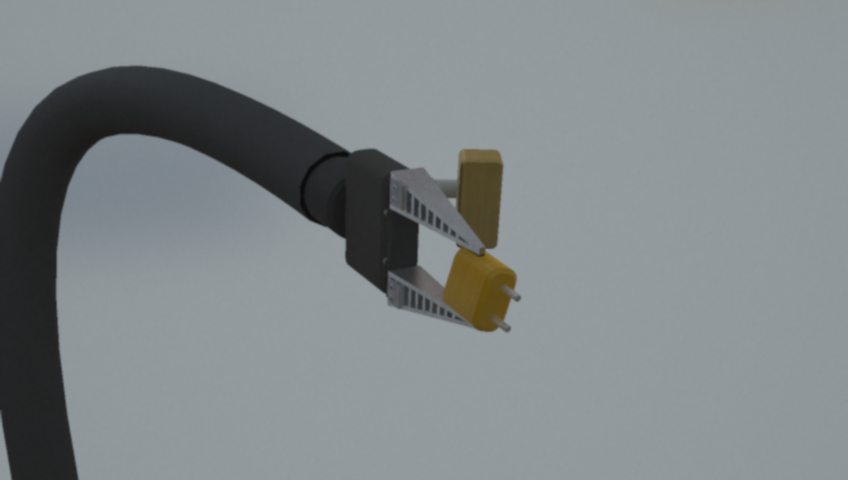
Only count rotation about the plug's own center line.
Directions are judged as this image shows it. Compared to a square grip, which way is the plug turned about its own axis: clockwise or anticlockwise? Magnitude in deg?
clockwise, 16.1 degrees
